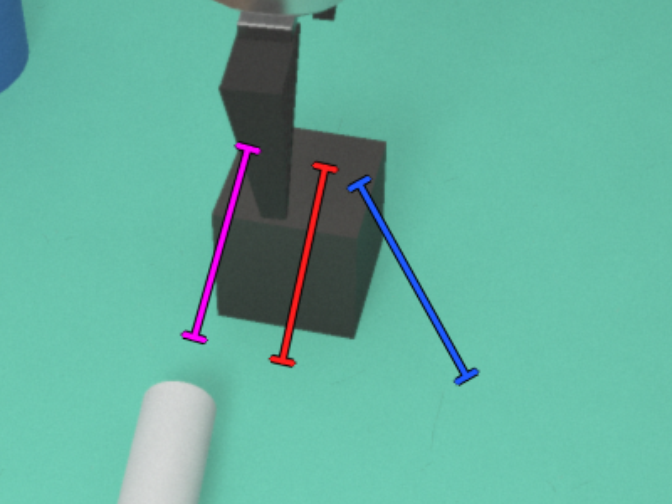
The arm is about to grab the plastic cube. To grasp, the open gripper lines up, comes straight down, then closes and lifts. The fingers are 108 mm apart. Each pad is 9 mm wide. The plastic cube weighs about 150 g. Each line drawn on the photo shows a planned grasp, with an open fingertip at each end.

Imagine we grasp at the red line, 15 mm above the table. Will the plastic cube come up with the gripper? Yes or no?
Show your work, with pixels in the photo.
Open fingertips: (282, 360) and (325, 167)
Way in: clear.
The fingers overlap it by 40 mm from their tips.
Width at the pads: 56 mm
Once gripped, the pads press on it about 5° from head-on.
Weight: about 150 g
Center of mass: (301, 228), 2 mm horizontally from the middle of where it's gripped
The pads can hold that.
Answer: Yes
